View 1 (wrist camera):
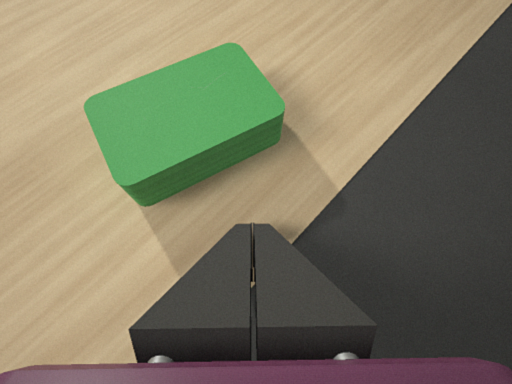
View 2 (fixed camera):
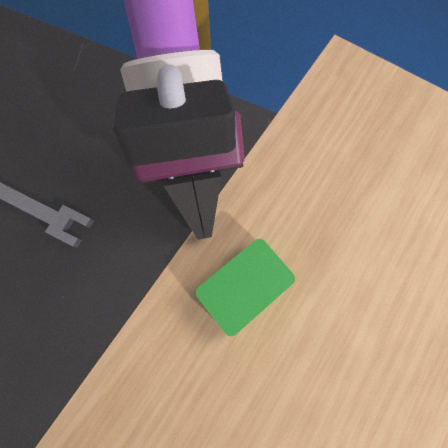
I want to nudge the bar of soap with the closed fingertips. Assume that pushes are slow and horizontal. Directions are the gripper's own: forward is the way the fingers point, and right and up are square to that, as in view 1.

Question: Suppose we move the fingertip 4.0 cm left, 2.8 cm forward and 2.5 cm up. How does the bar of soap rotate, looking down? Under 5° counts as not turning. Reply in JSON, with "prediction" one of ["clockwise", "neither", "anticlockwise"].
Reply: {"prediction": "clockwise"}
